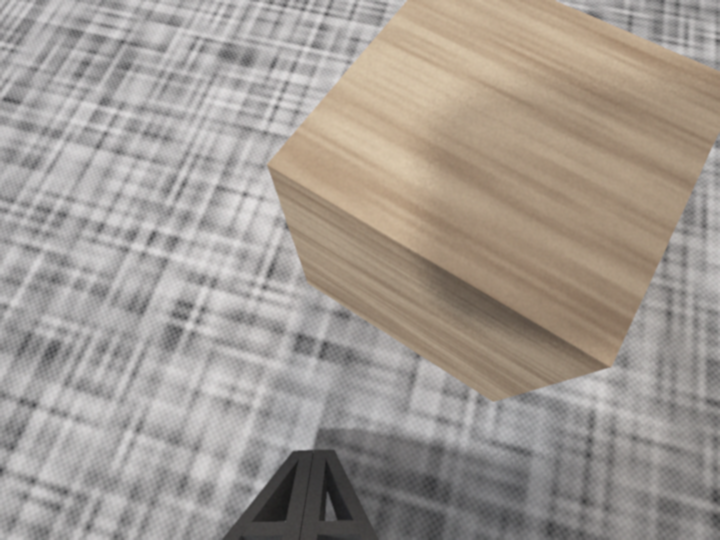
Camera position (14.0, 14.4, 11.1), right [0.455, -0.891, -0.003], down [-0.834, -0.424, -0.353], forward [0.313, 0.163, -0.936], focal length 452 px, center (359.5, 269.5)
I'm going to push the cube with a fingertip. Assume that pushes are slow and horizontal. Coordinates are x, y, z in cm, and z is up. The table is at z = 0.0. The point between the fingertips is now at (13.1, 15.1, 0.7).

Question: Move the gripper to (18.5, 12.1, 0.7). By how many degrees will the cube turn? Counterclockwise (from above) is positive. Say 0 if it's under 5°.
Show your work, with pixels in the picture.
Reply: The push goes from (314, 465) to (532, 306).
In the picture, it goes mostly right.
The center of mass is at (473, 206). Projected to the push's height, it's at (454, 245).
The push's line passes below the center of mass.
Pushing right, below the center of mass, turns it counterclockwise.
Answer: 35

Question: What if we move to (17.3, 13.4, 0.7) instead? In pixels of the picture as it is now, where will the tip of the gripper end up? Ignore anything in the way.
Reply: (463, 322)
